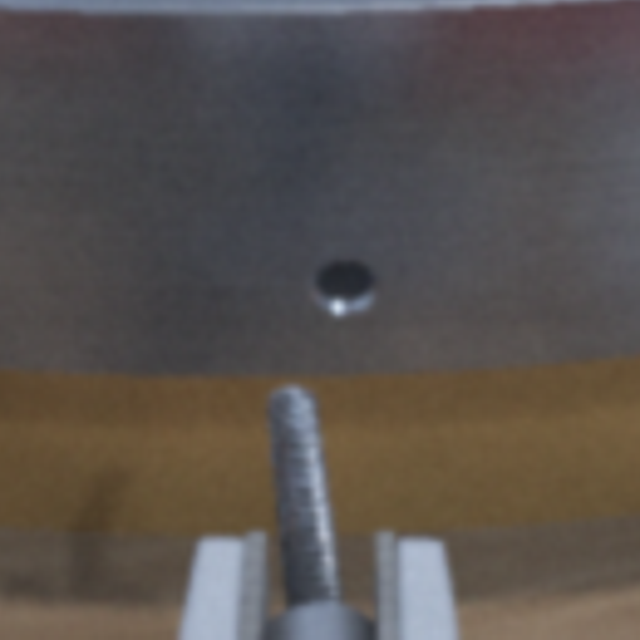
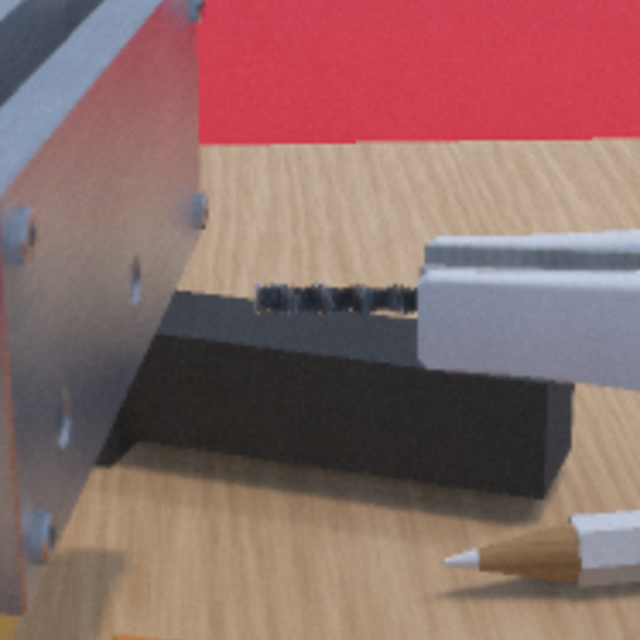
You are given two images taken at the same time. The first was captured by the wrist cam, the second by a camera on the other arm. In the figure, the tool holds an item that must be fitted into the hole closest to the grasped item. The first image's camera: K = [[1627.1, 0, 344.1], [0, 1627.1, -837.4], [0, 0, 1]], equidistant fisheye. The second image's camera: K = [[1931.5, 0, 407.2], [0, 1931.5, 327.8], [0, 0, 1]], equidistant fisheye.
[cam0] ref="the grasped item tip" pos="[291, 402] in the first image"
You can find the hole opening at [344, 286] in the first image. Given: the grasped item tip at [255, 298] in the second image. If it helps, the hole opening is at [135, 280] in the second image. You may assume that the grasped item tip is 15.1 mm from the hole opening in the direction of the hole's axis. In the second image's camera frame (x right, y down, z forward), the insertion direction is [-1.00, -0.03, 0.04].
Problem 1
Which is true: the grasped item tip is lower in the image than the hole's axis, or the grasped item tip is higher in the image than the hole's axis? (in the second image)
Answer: lower
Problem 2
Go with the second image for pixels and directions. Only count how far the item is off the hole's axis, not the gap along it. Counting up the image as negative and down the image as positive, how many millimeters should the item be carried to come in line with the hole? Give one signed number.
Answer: -2 mm
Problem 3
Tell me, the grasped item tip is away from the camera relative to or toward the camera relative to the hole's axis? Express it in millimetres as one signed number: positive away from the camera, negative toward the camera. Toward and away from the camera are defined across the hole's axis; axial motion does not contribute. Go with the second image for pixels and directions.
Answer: -4
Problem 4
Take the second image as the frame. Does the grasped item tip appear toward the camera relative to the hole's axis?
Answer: yes
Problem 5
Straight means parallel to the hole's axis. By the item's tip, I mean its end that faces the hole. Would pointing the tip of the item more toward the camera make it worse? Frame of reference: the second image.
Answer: Yes
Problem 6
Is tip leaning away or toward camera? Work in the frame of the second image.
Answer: toward
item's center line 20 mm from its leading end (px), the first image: [311, 582]
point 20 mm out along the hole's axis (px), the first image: [352, 439]
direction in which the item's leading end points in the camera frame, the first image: [-0.09, -0.01, 1.00]
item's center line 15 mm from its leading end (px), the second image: [384, 299]
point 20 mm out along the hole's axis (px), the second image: [301, 284]
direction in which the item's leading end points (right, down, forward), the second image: [-1.00, -0.01, -0.02]
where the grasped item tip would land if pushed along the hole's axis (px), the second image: [128, 294]
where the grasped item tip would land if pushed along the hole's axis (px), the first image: [291, 288]
